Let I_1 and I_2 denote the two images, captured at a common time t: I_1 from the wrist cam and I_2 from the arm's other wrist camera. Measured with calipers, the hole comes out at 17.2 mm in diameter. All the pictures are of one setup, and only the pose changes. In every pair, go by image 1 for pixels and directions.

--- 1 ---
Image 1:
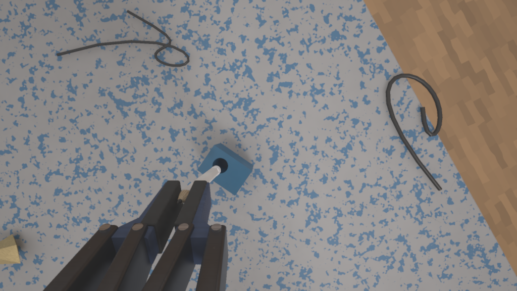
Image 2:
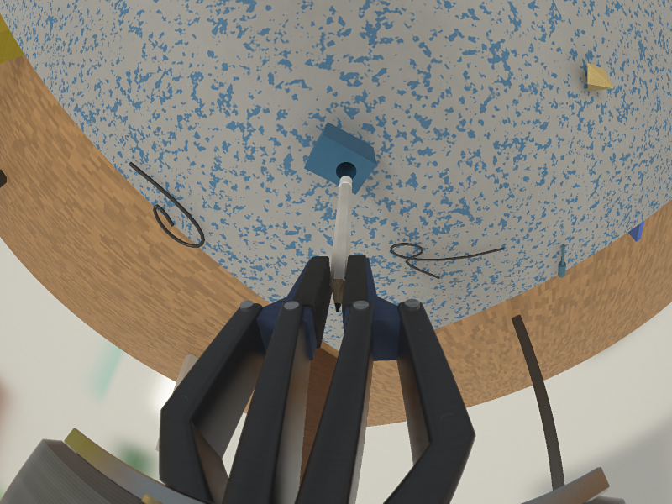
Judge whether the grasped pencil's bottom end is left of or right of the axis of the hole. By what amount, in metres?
0.001 m left
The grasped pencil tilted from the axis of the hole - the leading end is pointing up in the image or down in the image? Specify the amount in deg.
0.1° up
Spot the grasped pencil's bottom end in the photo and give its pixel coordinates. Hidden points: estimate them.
[216, 170]
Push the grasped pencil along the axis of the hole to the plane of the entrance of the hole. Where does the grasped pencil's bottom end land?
[219, 167]

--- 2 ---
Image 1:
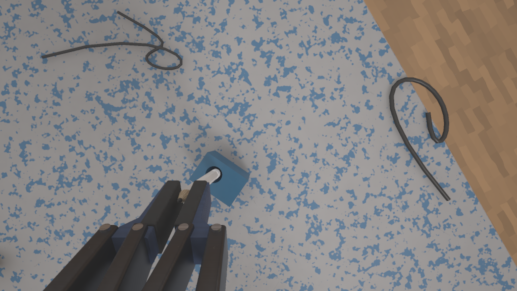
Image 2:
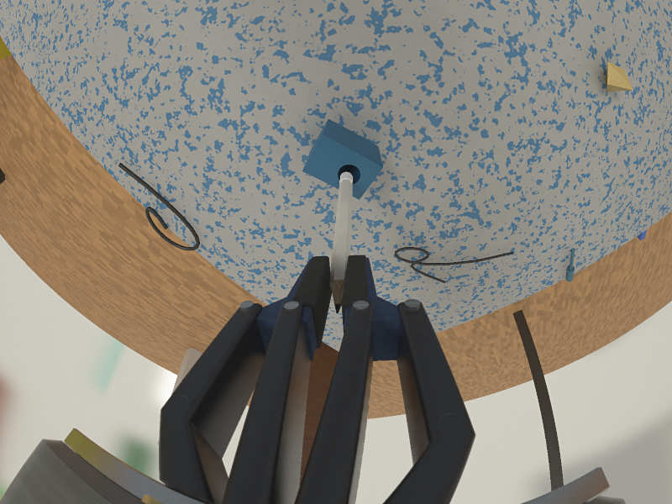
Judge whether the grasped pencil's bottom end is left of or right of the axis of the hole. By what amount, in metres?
0.002 m right
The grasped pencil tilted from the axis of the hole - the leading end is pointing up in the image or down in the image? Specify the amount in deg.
0.0°
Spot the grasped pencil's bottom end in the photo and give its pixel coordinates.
[215, 173]
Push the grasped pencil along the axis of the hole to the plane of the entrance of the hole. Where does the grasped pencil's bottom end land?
[215, 173]
